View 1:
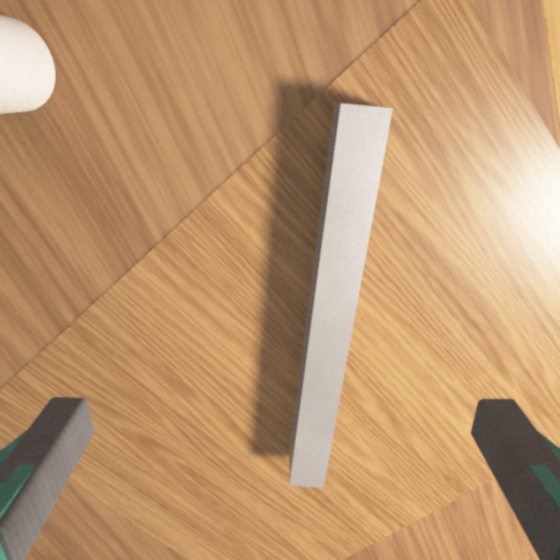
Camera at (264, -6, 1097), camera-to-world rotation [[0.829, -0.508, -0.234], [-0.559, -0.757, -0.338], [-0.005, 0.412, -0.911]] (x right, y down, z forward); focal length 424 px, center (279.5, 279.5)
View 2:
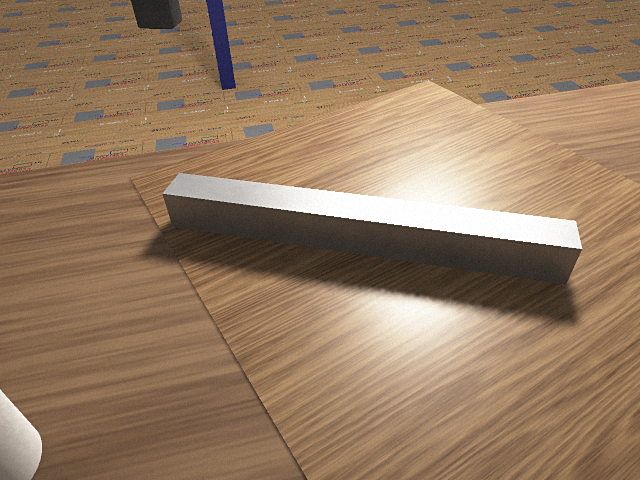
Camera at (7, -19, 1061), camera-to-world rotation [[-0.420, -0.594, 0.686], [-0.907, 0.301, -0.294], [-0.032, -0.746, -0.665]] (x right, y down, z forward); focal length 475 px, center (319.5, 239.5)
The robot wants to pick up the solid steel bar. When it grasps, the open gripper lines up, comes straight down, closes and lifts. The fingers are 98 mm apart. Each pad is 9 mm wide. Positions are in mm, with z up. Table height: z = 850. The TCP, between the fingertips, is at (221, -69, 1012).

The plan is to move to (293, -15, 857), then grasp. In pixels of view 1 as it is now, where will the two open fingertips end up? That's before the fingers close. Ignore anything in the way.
(242, 71) and (436, 70)

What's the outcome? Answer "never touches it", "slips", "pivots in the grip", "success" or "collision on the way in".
never touches it
